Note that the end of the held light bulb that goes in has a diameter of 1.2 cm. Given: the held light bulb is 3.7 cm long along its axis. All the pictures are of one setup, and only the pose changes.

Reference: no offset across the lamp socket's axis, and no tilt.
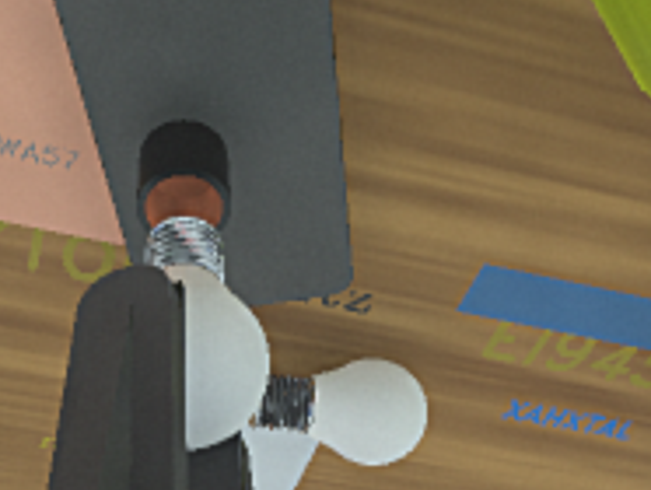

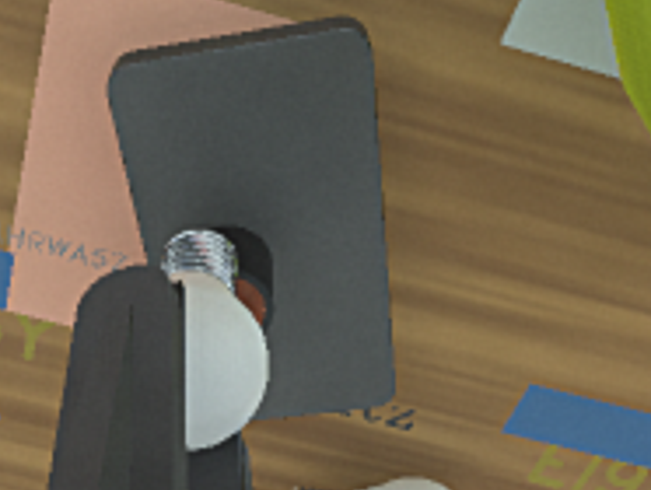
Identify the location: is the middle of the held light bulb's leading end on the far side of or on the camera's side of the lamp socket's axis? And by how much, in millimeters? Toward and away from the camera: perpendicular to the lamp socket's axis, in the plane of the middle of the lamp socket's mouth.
9.5 mm to the camera's side
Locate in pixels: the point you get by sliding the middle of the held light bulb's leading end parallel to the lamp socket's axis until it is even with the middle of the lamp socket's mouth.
(201, 257)
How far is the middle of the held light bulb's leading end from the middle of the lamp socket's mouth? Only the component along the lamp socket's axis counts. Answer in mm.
1.1 mm

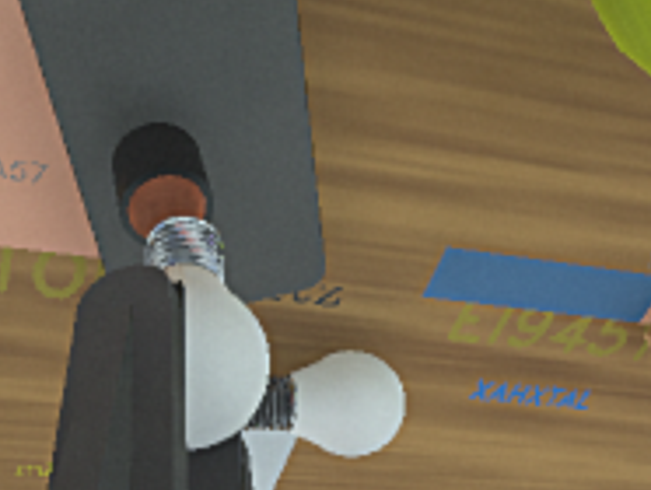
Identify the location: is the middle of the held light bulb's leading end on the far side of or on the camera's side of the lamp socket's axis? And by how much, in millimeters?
1.0 mm to the far side
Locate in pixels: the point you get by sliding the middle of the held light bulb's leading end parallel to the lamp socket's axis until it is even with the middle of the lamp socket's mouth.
(176, 212)
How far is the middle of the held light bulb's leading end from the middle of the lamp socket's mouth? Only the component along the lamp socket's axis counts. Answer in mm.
9.1 mm

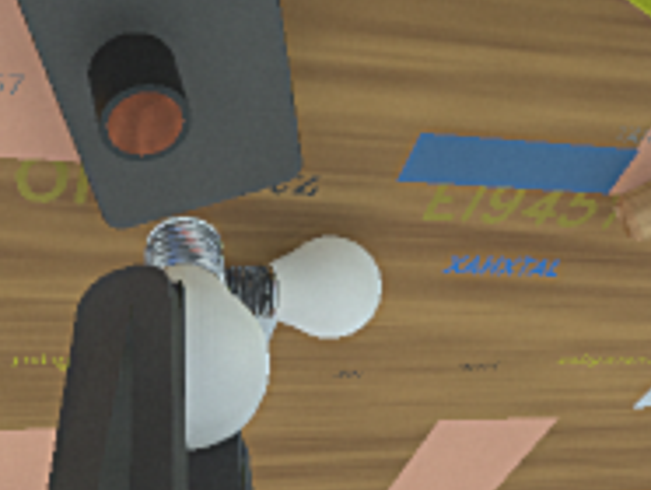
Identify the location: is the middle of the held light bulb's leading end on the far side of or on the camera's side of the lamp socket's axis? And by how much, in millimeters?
5.7 mm to the far side
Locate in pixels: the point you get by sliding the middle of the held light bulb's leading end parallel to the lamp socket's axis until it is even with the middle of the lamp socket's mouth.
(159, 149)
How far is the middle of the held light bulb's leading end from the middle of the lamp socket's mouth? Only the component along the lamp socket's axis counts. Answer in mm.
23.0 mm
